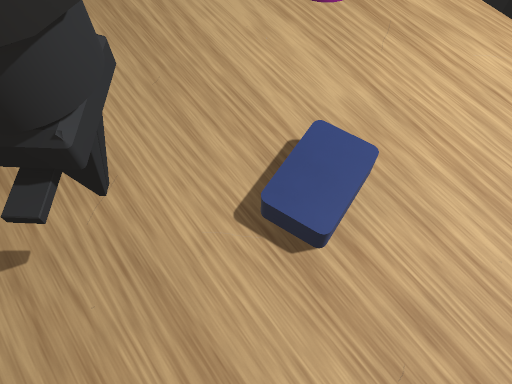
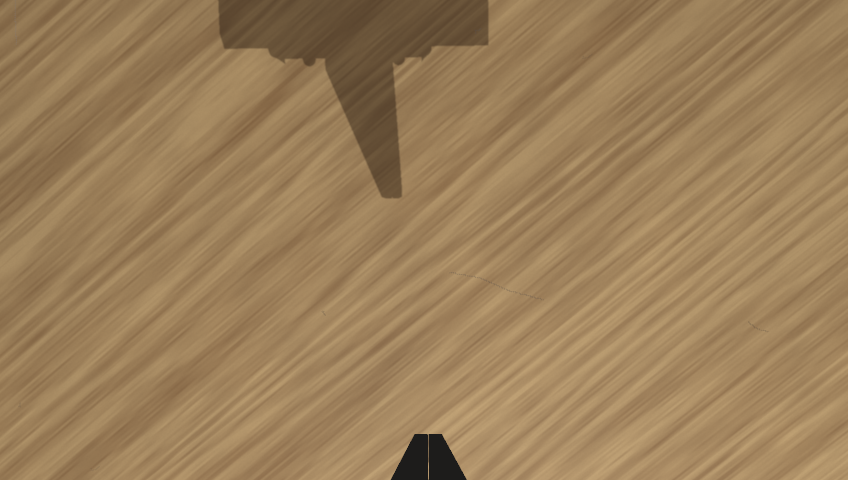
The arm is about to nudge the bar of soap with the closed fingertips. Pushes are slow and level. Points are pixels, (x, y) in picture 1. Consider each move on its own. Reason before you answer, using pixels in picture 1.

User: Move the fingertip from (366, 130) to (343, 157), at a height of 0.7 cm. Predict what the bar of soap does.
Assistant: Center of mass: (319, 181)
Looking along the push, its line passes 0.1 cm left of the center of mass.
That leaves almost no lever to turn it.
Answer: It slides along with almost no turn.

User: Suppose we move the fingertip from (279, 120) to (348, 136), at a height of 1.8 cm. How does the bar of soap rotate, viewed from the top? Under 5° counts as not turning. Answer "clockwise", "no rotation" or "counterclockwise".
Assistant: Center of mass: (319, 181)
Looking along the push, its line passes 4.6 cm left of the center of mass.
Pushing on the left turns it clockwise.
Answer: clockwise

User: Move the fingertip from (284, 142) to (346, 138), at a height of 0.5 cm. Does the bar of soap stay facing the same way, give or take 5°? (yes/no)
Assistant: Center of mass: (319, 181)
Looking along the push, its line passes 4.6 cm left of the center of mass.
Pushing on the left turns it clockwise.
Answer: no

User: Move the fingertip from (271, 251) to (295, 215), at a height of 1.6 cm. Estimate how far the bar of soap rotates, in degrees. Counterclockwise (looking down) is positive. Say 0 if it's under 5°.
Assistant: Center of mass: (319, 181)
The line of the push goes through the center of mass.
That leaves almost no lever to turn it.
Answer: 0

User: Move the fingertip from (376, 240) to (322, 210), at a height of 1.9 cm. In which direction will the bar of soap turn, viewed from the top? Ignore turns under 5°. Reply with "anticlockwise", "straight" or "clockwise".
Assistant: Center of mass: (319, 181)
Looking along the push, its line passes 2.4 cm left of the center of mass.
Pushing on the left turns it clockwise.
Answer: clockwise

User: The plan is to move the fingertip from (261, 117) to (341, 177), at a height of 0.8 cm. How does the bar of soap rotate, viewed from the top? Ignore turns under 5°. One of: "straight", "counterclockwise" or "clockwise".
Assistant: Center of mass: (319, 181)
Looking along the push, its line passes 1.8 cm left of the center of mass.
Pushing on the left turns it clockwise.
Answer: clockwise

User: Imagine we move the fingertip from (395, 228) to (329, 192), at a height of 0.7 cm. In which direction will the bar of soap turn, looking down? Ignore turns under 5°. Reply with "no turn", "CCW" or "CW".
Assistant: Center of mass: (319, 181)
Looking along the push, its line passes 0.1 cm left of the center of mass.
That leaves almost no lever to turn it.
Answer: no turn

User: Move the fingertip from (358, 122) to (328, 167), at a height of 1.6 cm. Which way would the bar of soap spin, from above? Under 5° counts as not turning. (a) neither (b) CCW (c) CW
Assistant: Center of mass: (319, 181)
The line of the push goes through the center of mass.
That leaves almost no lever to turn it.
Answer: a
